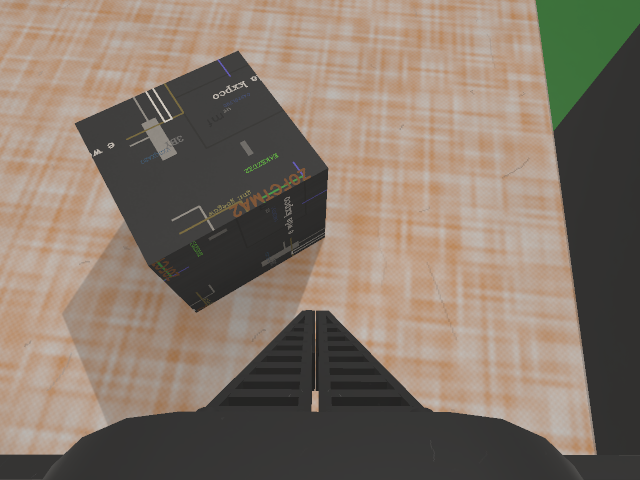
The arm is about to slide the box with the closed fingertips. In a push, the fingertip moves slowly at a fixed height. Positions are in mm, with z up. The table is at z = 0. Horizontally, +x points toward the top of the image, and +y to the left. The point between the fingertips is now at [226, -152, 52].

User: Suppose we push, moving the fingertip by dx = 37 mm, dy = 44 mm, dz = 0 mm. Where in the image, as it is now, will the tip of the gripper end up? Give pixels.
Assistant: [184, 217]

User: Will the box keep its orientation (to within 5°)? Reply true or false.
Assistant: false
